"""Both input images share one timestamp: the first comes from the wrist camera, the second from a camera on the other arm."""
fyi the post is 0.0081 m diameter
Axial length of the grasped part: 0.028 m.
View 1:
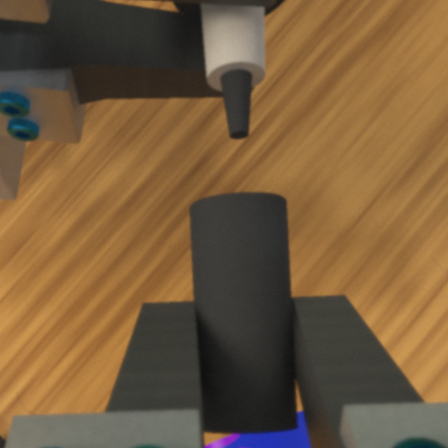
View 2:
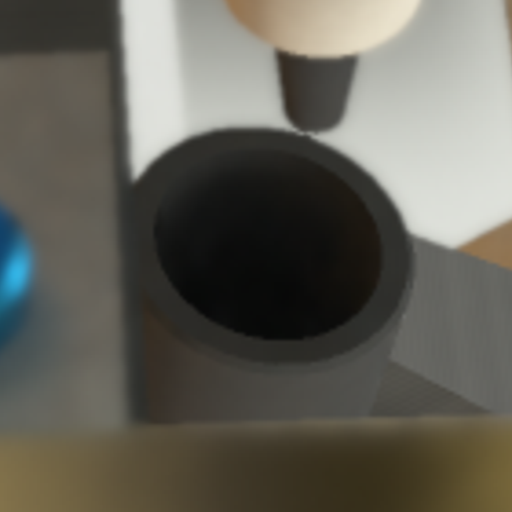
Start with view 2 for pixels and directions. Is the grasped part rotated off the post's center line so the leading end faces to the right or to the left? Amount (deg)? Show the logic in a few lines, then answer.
Leading end at (268, 241)
10 mm back along its center line: (232, 371)
If it were straight, that would be at (264, 374)
The difference has a component of 31.7 px to the left
At about 23.34 px/mm, that's 31.7 / 23.34 = 1.4 mm
Its rear end leans asin(1.4 / 10) = 8° that way, so its leading end points to the right
Answer: 8° right

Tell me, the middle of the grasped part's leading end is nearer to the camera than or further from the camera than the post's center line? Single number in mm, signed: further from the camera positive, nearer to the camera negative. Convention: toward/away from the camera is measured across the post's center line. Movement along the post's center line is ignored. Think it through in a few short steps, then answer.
View 2: leading end at (268, 241), post at (314, 108)
View 1: leading end at (237, 202), post at (239, 135)
Let g be the gap along the axis, d the offset away from view 2's camera, and s the offset to the right in view 2
s ≈ -1.6 mm
In view 2 it looks 5.4 mm out along the axis: 0.61 g - 0.79 d - 0.01 s = 5.4
In view 1 it looks 8.0 mm out along the axis: 0.91 g - 0.42 s = 8.0
Solving: g = 8.1 mm, d = -0.6 mm
Answer: -0.6

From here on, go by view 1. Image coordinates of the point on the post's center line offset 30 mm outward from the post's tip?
(251, 375)

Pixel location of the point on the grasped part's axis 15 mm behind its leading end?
(243, 323)

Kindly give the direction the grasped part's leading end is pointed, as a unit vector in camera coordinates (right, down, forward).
[-0.04, -1.00, 0.03]

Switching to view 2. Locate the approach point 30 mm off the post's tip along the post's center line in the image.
(295, 502)

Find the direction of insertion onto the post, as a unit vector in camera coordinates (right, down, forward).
[-0.08, -0.69, -0.71]

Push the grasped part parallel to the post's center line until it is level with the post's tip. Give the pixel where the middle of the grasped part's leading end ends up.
(271, 119)

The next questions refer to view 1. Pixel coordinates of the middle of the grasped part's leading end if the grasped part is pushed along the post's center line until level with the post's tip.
(234, 141)

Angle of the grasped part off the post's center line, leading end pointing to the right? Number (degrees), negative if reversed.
0

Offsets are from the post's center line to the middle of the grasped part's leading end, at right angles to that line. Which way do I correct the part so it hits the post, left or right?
right
